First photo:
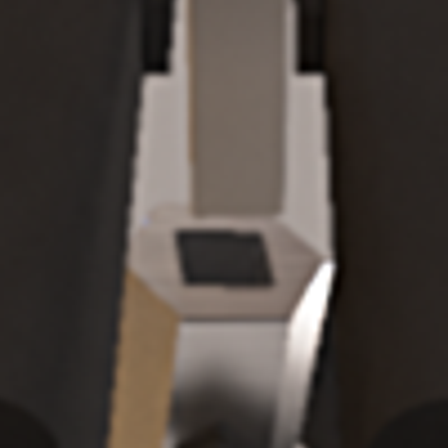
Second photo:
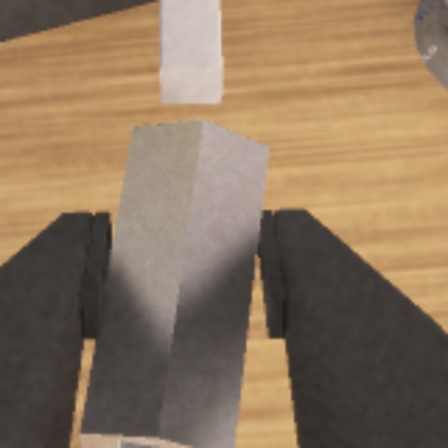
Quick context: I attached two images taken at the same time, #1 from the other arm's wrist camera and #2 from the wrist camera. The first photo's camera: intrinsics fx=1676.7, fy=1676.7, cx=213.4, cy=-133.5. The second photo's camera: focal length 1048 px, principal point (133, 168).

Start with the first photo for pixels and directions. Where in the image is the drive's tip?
(236, 184)

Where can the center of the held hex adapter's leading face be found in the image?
(223, 257)

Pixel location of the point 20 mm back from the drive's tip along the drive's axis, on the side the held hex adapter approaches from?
(236, 321)

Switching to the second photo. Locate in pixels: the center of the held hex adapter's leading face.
(198, 151)

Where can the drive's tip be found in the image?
(191, 85)

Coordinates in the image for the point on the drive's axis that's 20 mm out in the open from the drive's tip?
(192, 197)

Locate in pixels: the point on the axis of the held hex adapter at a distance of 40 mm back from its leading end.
(159, 418)

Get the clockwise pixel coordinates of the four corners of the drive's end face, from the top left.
(159, 67), (222, 66), (221, 102), (161, 104)

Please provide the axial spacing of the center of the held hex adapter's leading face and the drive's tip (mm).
11.3 mm

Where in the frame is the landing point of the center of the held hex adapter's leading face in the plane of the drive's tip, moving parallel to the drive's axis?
(197, 90)

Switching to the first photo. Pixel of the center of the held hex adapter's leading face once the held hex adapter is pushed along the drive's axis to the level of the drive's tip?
(223, 178)

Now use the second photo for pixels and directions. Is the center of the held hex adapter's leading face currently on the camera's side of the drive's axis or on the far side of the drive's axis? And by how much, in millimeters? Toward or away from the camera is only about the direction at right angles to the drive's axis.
far side, 1.3 mm

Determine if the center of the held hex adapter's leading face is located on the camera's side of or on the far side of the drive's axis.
far side

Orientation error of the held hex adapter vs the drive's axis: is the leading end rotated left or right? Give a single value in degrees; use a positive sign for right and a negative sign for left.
8.3

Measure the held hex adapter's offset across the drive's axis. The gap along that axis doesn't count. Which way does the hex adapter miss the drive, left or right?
right

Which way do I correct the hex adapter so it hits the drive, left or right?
left

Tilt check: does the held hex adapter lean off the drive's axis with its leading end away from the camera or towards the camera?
towards

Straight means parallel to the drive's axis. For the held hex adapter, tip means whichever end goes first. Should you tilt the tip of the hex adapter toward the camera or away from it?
away

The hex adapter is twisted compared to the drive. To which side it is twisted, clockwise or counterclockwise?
Clockwise

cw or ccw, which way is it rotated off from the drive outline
cw

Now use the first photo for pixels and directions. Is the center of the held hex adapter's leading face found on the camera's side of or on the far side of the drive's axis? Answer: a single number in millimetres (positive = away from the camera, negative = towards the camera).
0.9
